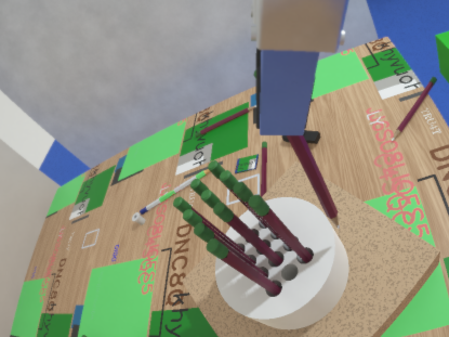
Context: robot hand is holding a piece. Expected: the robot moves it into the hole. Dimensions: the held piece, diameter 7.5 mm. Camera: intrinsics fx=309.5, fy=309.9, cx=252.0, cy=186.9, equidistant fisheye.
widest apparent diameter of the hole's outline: 18 px
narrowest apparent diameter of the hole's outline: 16 px
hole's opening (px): [289, 272]
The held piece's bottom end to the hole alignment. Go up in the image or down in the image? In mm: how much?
down, 17.0 mm
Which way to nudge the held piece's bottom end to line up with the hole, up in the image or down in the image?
down
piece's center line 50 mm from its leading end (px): [313, 174]
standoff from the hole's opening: 12.5 mm
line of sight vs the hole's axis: 30 degrees
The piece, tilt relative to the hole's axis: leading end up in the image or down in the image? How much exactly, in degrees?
down, 9 degrees
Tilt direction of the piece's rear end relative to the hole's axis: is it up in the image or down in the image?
up
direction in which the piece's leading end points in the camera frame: [0.45, 0.66, 0.59]
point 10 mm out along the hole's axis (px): [283, 267]
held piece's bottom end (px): [338, 228]
